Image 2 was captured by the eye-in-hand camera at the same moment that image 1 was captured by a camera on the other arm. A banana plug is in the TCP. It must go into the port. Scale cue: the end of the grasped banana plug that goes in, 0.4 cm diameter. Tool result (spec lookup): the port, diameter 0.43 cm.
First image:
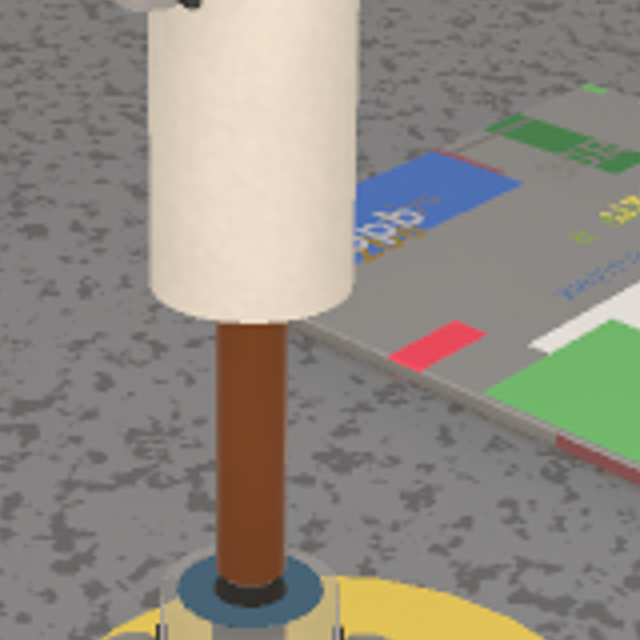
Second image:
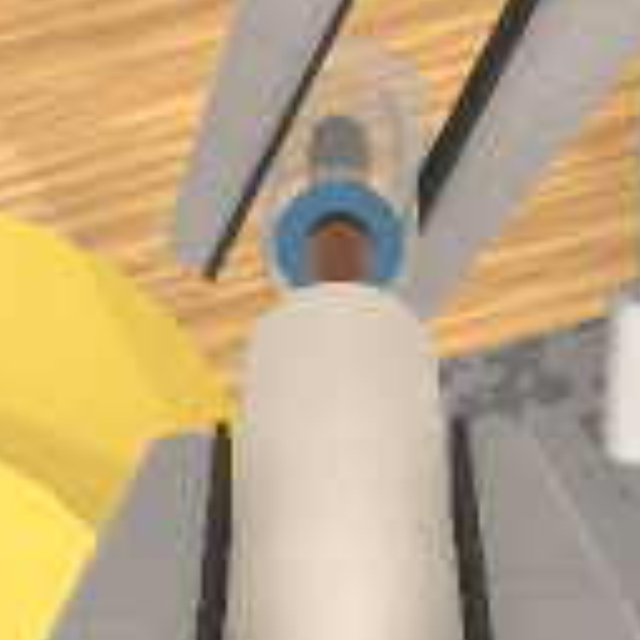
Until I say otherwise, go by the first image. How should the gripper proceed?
It's lined up and straight, so guide it straight in.
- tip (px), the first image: (250, 574)
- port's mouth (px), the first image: (250, 588)
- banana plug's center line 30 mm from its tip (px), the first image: (252, 69)
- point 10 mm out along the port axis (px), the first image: (251, 429)
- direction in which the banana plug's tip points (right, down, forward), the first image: [-0.01, 0.95, 0.31]
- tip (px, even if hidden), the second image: (338, 248)
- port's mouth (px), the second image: (338, 242)
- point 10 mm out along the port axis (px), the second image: (339, 308)
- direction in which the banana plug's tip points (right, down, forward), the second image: [-0.02, -0.18, 0.98]
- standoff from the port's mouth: 0.9 mm
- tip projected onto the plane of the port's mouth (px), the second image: (338, 243)
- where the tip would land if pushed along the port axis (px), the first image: (250, 588)
